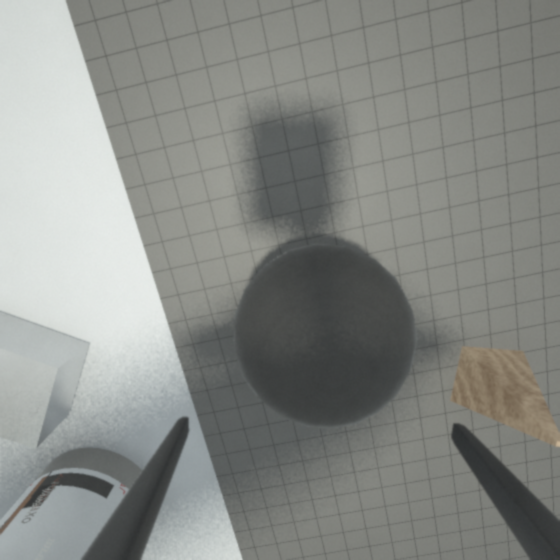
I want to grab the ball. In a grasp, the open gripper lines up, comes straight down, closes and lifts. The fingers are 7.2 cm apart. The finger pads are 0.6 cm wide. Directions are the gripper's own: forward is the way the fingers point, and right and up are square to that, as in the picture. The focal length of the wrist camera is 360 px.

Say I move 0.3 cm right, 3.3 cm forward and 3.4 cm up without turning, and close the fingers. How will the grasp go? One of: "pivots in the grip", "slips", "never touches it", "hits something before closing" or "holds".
slips

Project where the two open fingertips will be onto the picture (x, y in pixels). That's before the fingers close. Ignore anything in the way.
(217, 275) and (429, 279)

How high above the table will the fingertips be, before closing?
4.8 cm

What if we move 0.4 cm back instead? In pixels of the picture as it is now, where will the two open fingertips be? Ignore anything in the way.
(184, 434) and (459, 441)

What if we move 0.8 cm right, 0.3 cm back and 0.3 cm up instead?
(217, 423) and (490, 429)

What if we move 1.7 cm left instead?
(126, 422) and (389, 429)

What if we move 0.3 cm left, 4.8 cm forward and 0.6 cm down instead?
(211, 362) and (388, 366)
